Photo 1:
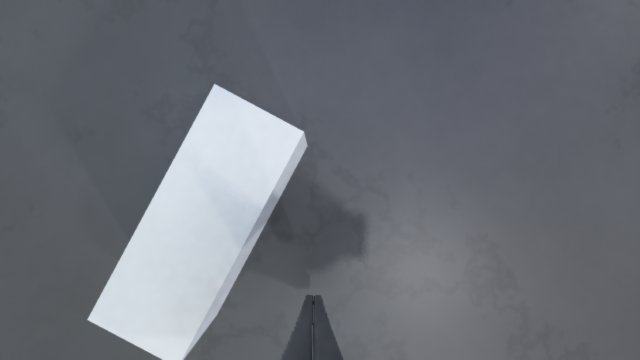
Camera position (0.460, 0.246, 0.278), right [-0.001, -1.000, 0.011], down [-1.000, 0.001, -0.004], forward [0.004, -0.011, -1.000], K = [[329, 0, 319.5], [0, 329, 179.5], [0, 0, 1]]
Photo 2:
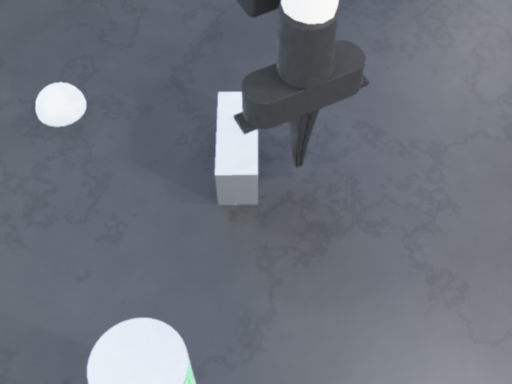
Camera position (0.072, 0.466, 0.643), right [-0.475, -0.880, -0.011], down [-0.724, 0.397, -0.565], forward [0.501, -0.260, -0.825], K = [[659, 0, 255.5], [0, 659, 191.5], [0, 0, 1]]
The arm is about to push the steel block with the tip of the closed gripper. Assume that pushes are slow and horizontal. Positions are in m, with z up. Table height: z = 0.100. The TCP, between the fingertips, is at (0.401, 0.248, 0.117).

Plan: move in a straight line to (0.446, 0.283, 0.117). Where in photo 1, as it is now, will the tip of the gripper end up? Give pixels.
(240, 208)

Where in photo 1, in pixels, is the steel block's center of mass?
(216, 218)

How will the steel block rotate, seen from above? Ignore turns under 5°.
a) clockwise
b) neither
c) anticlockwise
c
